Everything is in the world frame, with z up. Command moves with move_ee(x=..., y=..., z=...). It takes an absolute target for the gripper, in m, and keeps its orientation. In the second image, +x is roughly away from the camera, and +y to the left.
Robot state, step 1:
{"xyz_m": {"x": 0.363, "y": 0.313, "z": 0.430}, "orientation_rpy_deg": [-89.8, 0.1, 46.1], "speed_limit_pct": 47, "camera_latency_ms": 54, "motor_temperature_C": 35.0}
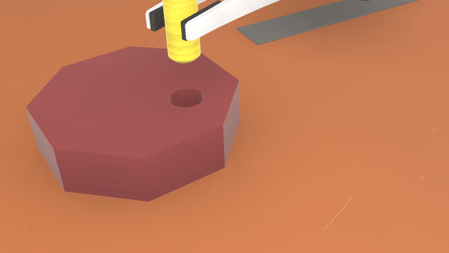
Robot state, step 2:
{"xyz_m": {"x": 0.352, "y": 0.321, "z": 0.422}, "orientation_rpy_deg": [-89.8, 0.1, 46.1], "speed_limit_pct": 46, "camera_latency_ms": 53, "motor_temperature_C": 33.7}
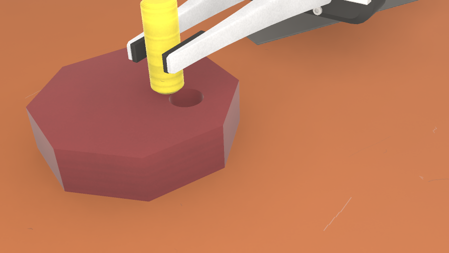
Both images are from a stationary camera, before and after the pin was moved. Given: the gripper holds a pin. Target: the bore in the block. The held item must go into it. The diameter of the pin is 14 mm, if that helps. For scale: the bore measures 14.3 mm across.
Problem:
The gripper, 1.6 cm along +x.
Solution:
move_ee(x=0.368, y=0.321, z=0.422)

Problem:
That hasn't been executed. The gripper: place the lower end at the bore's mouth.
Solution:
move_ee(x=0.344, y=0.314, z=0.421)
